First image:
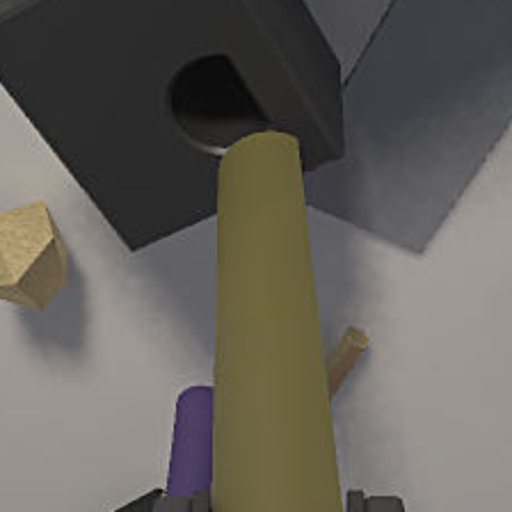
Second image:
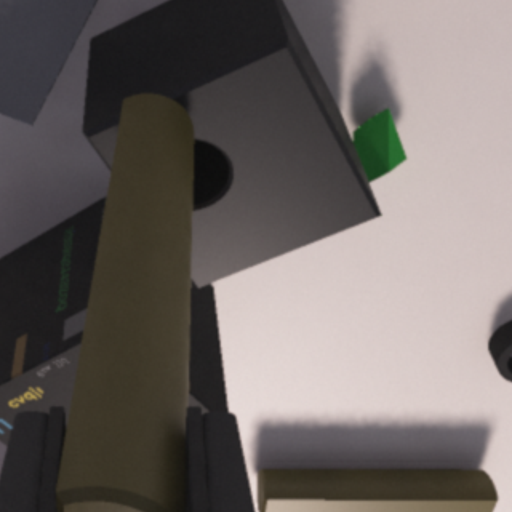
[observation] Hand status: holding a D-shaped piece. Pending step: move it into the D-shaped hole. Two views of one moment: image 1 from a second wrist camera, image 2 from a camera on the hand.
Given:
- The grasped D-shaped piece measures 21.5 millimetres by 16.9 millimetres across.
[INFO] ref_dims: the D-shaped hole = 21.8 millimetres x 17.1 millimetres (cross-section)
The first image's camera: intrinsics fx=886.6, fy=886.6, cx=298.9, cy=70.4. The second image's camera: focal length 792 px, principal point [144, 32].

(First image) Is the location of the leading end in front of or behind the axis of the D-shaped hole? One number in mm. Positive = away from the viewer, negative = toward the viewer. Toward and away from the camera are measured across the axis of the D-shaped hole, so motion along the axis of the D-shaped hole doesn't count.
13.8
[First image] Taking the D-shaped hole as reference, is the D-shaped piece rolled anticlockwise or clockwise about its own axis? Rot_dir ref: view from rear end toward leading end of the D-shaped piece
Clockwise
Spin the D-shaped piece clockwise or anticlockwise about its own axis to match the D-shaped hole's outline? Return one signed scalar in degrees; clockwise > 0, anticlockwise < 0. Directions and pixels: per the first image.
-29
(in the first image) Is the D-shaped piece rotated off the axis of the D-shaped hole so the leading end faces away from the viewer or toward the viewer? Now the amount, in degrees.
2 degrees toward
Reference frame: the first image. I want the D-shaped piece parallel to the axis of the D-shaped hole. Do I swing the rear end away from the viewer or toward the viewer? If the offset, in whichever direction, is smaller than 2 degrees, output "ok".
ok
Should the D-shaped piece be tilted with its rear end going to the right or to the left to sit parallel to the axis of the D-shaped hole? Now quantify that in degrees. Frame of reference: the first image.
5 degrees left
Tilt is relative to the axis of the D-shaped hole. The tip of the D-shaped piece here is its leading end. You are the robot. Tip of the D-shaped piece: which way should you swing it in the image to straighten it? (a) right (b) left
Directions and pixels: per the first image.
a
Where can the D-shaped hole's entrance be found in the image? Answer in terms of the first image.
[222, 105]
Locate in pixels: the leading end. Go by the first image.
[268, 171]
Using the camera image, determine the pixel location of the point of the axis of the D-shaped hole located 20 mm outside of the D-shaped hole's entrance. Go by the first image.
[211, 156]
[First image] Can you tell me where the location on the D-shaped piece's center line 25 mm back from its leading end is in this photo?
[273, 247]
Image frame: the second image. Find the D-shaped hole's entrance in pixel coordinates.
[186, 175]
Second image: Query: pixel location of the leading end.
[149, 129]
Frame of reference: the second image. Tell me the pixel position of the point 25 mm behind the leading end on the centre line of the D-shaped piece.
[142, 195]
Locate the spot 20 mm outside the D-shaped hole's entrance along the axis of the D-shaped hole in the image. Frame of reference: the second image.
[192, 232]
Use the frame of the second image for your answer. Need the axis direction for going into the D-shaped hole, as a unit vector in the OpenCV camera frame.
[-0.02, -0.49, 0.87]
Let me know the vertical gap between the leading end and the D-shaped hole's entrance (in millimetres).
0.9
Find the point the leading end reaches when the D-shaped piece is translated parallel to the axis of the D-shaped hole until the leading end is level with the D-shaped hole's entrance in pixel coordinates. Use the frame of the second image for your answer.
[149, 126]
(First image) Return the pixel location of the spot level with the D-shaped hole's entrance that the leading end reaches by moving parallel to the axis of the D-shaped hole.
[268, 168]
